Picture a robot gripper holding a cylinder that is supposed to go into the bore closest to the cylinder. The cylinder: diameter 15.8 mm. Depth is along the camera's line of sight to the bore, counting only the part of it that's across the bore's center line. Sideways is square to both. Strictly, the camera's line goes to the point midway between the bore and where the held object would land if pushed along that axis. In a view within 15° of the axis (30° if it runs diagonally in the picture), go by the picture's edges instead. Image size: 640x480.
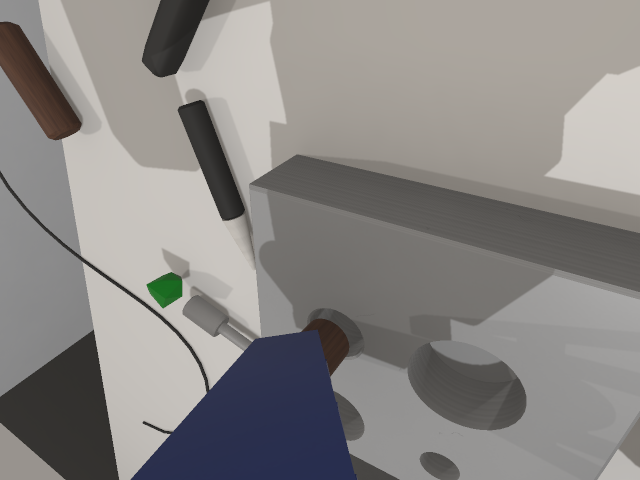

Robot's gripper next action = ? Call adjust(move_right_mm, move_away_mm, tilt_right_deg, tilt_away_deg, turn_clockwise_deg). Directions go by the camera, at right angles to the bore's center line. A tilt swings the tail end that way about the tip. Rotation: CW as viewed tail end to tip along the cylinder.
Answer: adjust(0.8, 0.5, 3, 5, 0)
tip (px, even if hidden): [329, 337]
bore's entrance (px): [334, 334]
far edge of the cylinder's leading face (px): [322, 347]
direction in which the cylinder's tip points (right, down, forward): [0.50, -0.37, 0.78]
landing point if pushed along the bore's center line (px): [333, 332]
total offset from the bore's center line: 0.9 mm
